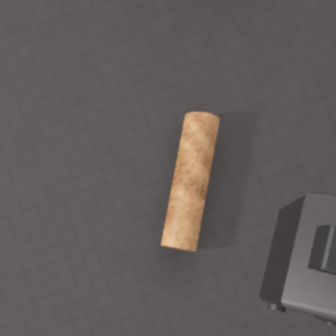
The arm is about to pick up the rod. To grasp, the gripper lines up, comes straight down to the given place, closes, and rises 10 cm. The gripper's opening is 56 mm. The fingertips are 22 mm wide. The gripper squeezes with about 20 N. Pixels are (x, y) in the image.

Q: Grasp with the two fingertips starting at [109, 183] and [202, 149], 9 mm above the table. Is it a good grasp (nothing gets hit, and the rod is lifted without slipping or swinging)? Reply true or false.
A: false
